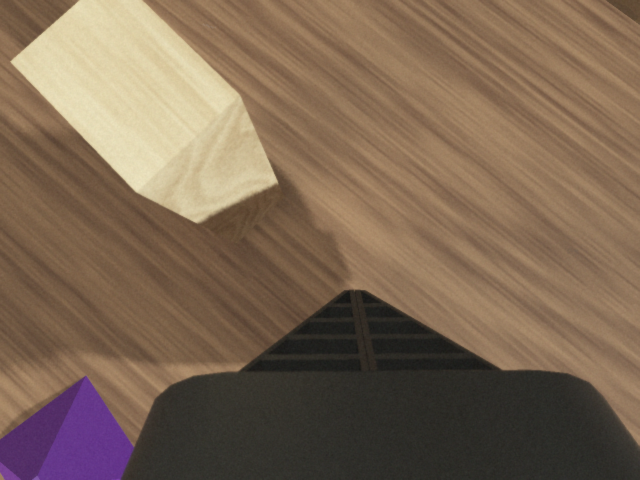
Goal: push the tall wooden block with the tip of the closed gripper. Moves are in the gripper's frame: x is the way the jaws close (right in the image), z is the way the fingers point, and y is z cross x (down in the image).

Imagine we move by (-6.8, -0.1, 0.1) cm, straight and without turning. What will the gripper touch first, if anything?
Nothing

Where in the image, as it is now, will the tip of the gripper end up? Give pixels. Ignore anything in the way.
(154, 300)
